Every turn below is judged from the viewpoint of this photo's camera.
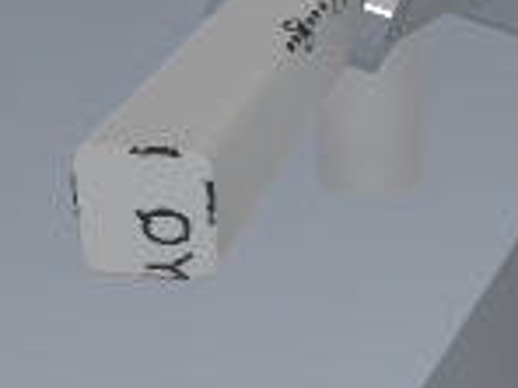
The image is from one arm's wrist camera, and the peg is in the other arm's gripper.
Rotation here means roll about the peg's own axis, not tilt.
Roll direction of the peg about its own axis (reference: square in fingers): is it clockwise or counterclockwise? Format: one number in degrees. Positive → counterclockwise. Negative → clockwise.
+16.7
